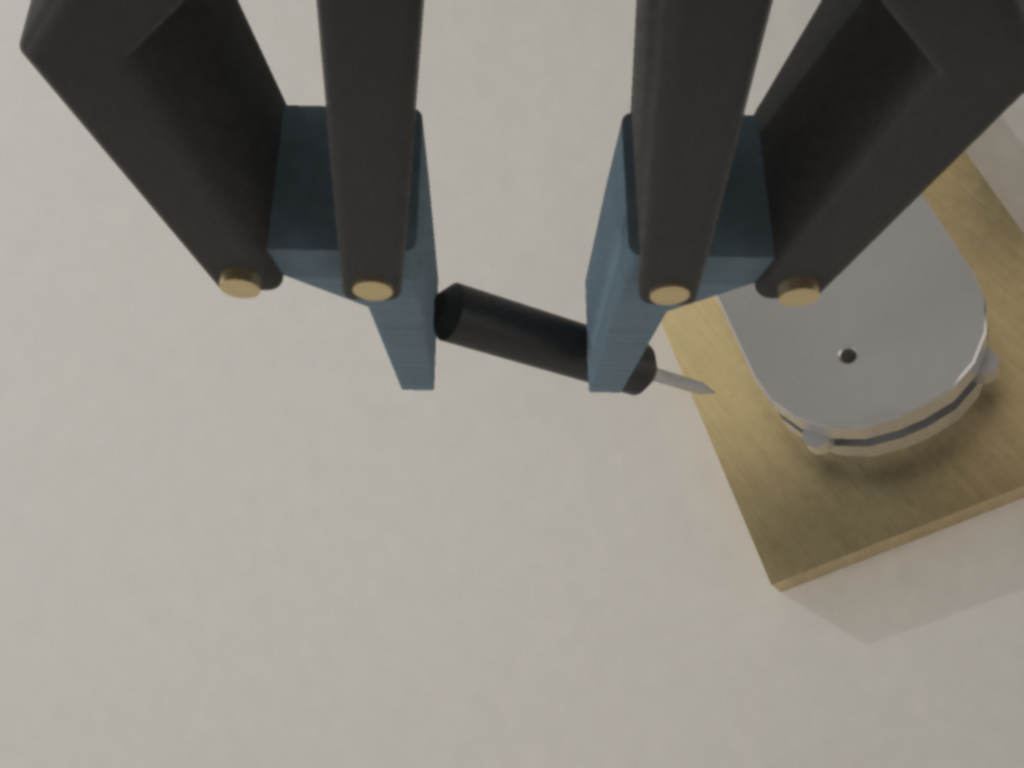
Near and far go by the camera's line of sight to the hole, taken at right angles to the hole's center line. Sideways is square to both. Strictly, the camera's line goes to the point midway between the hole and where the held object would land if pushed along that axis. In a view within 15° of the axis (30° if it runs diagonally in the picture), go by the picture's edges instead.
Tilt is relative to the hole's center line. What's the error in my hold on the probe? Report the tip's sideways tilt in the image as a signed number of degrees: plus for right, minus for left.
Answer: 28°

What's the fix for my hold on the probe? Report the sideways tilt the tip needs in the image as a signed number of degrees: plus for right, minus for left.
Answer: -28°

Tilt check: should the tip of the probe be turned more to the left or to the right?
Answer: left

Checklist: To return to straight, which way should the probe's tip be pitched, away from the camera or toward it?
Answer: The tip should be pitched 13° away from the camera.

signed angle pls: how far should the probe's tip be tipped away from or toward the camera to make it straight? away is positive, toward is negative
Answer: +13°

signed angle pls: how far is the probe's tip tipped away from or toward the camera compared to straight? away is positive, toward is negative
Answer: -13°

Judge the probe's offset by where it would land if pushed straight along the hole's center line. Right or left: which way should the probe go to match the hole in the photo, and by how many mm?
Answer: Right, 23 mm

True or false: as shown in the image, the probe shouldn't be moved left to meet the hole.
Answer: True

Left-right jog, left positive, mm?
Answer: -23 mm
